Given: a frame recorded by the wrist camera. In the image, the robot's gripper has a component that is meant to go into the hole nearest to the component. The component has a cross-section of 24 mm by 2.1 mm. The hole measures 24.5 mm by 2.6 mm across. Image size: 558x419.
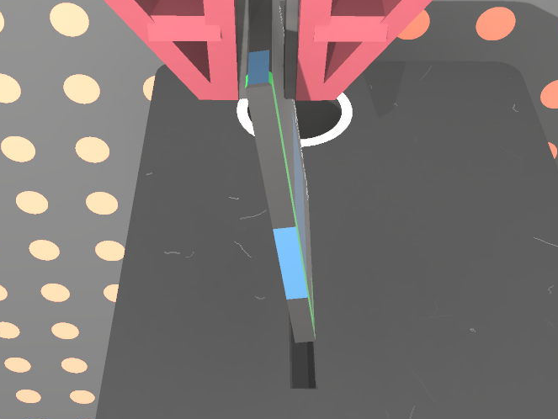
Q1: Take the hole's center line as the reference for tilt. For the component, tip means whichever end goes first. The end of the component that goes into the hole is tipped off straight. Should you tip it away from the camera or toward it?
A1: away

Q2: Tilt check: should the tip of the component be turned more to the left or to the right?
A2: left

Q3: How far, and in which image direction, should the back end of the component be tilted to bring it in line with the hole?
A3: 9° to the right

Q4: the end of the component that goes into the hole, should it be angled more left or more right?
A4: left
